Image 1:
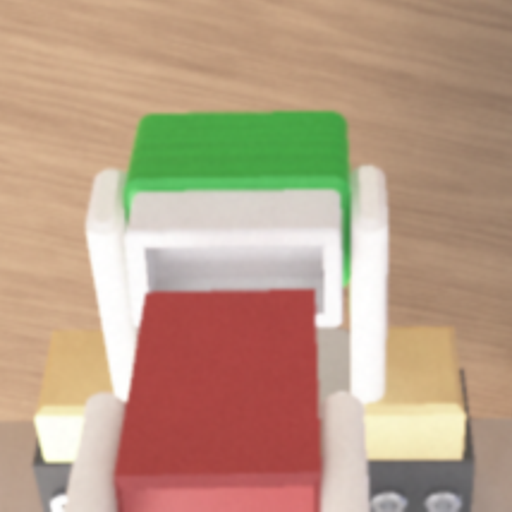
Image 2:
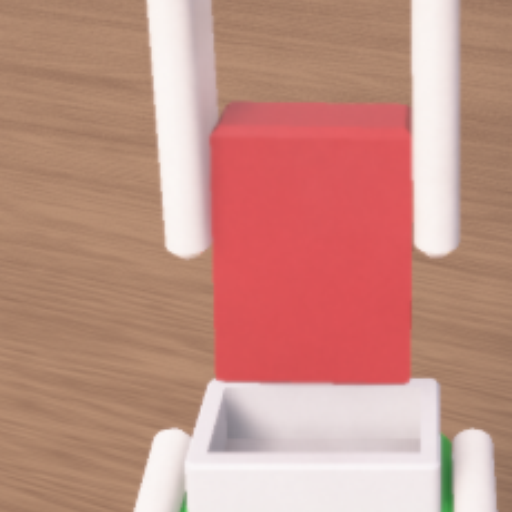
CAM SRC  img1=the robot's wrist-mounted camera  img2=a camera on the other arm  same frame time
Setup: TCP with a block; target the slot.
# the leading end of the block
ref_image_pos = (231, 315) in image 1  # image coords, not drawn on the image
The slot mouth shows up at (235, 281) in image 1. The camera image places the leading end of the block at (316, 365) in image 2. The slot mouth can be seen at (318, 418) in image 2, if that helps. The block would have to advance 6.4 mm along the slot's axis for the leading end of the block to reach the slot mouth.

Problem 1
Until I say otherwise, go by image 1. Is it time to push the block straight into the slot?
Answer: No. Tilt the block's tail end 3° further from the camera, pivoting on its leading end. Then push it straight in.
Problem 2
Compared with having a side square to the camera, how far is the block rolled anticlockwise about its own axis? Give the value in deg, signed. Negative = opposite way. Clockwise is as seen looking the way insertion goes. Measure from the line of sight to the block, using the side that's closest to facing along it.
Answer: 6
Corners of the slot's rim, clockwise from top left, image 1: (142, 246), (324, 244), (325, 315), (149, 316)
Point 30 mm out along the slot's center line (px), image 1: (219, 488)
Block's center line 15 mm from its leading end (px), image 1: (225, 411)
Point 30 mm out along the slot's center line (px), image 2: (311, 165)
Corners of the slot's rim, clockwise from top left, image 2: (224, 387), (420, 387), (420, 452), (206, 452)
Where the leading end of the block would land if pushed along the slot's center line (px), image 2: (318, 416)
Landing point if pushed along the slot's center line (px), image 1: (234, 278)
